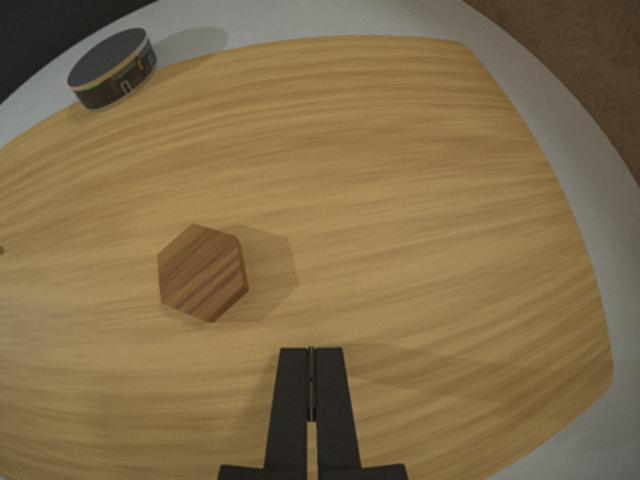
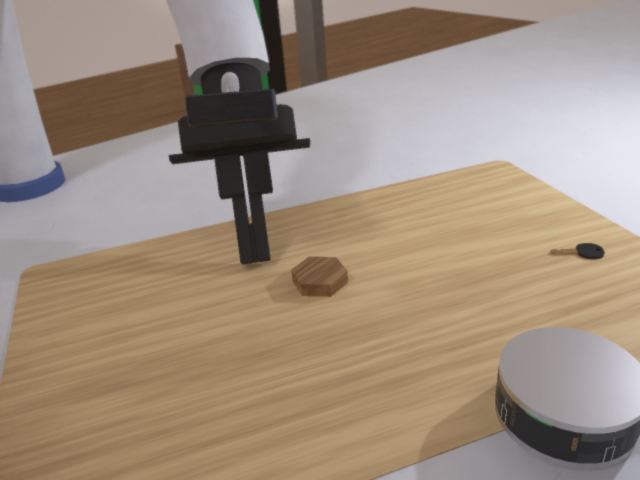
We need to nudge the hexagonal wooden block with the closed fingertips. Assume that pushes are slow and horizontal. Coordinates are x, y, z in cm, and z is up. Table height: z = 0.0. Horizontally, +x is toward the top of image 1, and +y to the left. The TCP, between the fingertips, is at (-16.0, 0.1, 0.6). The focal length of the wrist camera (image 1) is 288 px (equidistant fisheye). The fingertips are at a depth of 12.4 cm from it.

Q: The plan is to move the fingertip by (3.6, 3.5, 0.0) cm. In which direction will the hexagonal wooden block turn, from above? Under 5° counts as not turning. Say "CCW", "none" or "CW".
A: CCW
